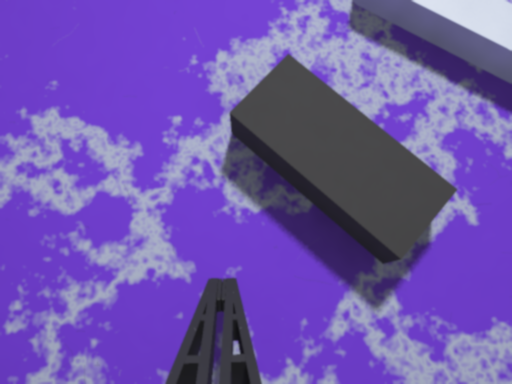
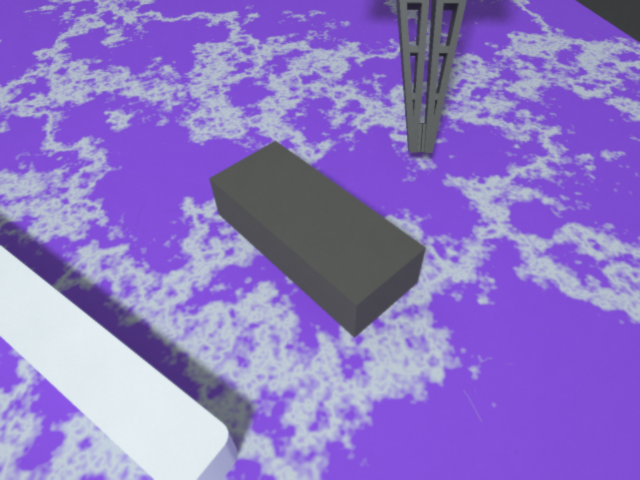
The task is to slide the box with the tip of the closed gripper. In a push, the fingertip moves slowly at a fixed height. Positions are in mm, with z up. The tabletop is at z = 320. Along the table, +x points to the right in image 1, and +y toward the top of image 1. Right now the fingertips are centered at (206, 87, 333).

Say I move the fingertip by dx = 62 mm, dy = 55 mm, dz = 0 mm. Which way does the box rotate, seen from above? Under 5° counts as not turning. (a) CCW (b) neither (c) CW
a
